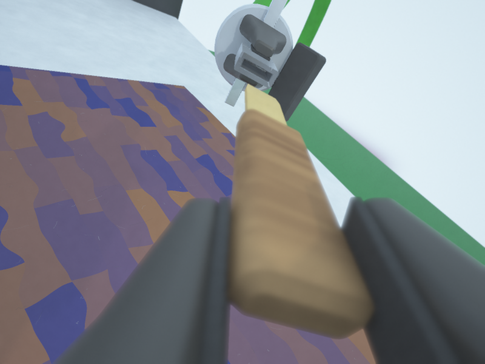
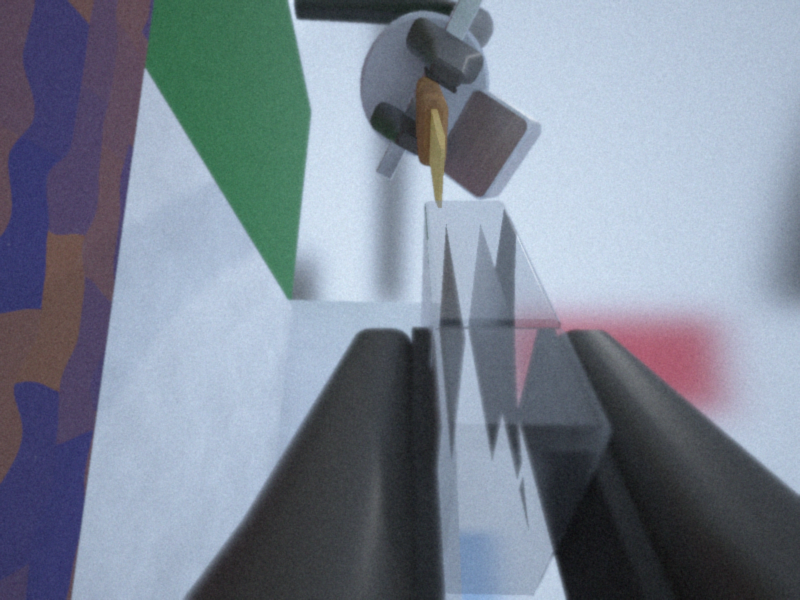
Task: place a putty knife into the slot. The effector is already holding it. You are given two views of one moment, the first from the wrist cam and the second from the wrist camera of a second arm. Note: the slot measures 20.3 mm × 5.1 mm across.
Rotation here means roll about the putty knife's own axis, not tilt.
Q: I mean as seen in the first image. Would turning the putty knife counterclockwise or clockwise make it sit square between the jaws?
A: Counterclockwise

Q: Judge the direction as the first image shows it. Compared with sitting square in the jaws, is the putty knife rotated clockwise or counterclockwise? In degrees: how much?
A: Clockwise, 28 deg

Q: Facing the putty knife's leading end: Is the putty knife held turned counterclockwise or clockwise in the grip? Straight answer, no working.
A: Counterclockwise

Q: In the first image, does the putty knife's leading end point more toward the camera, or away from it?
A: Away

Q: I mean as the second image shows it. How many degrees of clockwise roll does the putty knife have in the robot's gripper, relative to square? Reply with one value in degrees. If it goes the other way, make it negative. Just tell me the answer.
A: -28
